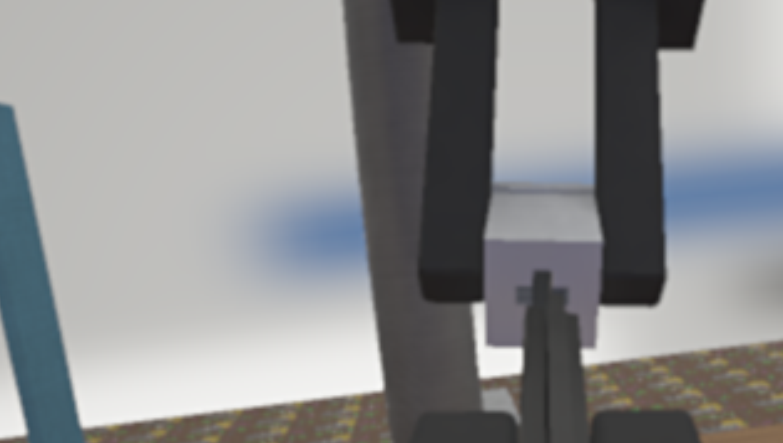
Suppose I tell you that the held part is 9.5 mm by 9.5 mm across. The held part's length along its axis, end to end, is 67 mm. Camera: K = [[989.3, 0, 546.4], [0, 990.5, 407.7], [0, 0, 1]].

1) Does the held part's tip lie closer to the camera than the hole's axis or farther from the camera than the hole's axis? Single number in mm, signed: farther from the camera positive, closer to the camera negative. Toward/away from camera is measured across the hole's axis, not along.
0
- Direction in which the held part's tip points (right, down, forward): [0.00, -0.45, 0.89]
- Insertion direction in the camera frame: [0.00, -0.45, 0.89]
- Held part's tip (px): (551, 317)
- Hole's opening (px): (542, 296)
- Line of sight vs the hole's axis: 20.3°
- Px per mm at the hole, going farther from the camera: 5.0

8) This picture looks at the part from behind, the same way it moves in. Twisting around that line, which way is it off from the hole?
Clockwise.

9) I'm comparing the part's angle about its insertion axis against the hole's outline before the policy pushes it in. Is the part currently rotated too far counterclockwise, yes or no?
No.
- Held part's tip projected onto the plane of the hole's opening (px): (550, 296)
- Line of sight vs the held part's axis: 21.5°
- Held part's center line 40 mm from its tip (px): (553, 421)
